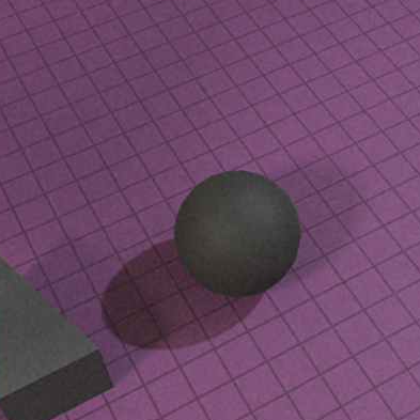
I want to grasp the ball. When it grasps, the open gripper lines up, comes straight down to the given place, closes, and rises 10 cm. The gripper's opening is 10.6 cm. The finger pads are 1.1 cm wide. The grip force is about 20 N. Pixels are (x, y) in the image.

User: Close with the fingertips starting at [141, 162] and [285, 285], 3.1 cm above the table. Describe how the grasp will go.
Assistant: It's held firmly, and lifts cleanly.
